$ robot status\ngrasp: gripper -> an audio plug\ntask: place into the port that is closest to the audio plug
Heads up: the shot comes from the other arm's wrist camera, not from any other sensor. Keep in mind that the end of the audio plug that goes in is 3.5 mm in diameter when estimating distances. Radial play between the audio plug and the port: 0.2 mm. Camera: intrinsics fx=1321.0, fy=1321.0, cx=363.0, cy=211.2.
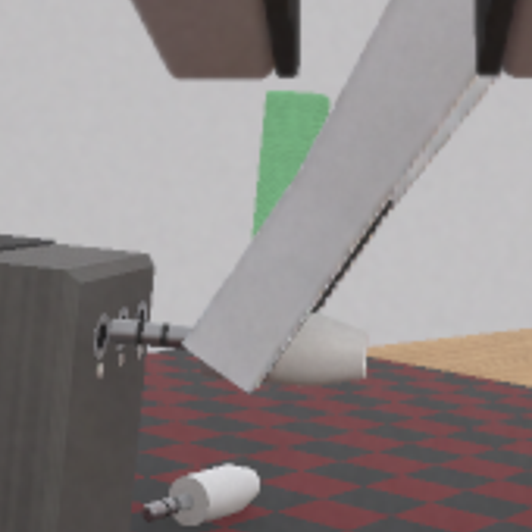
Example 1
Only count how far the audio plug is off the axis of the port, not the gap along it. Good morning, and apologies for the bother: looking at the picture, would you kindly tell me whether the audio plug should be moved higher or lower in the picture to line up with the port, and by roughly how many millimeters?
Lower, by 1.0 mm
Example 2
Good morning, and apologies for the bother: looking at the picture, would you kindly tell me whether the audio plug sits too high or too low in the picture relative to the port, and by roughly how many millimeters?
Too high, by 1.0 mm
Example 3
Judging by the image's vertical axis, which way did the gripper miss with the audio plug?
Up
